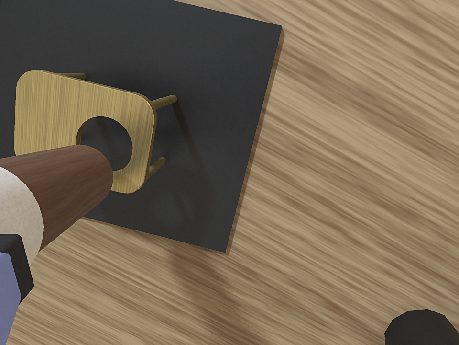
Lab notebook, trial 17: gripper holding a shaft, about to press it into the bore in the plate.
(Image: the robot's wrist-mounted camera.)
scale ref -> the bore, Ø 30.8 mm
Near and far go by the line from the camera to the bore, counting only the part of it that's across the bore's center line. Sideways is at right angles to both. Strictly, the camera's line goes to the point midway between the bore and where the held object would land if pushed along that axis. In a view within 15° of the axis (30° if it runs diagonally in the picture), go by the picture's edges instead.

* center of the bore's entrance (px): [104, 145]
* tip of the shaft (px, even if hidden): [82, 175]
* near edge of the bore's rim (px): [128, 132]
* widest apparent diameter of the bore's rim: 61 px
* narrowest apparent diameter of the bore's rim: 53 px
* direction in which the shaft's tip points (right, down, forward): [-0.08, -0.14, 0.99]
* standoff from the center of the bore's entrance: 19 mm
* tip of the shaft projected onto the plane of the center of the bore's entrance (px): [99, 165]
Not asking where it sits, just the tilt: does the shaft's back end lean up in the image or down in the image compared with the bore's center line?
up
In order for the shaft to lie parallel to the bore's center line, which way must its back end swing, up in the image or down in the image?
down
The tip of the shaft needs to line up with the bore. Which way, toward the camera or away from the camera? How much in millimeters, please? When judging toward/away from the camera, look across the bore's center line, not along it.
8 mm toward
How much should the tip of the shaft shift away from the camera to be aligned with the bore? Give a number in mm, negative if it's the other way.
-8
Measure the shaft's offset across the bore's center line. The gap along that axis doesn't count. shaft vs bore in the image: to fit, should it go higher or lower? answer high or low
high
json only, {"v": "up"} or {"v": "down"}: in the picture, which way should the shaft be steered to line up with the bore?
{"v": "up"}
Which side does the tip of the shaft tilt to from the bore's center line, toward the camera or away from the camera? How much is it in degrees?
13° away
